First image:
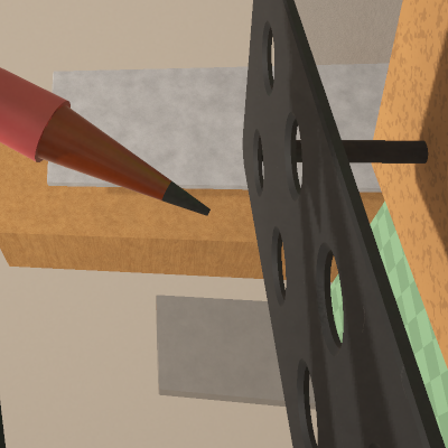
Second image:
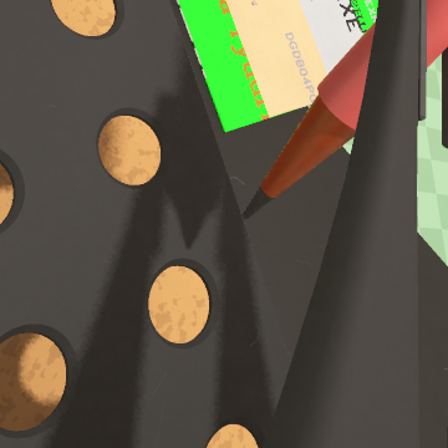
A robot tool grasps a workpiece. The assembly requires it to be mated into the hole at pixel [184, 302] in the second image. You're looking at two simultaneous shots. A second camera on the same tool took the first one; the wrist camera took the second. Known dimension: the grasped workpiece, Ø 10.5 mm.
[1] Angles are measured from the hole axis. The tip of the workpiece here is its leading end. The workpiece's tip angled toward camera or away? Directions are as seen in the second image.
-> toward
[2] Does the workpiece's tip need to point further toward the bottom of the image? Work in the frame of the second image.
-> No
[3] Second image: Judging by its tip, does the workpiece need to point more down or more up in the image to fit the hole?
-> up
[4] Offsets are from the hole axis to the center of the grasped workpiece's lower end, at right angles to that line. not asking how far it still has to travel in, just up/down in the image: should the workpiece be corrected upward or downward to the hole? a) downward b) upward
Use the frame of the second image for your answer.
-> a
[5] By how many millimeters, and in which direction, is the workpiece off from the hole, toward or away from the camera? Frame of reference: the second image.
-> 4.3 mm away from the camera
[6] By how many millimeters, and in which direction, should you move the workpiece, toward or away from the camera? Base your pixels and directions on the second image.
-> 4.3 mm toward the camera
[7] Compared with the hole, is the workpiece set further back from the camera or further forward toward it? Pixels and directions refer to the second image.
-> Further back
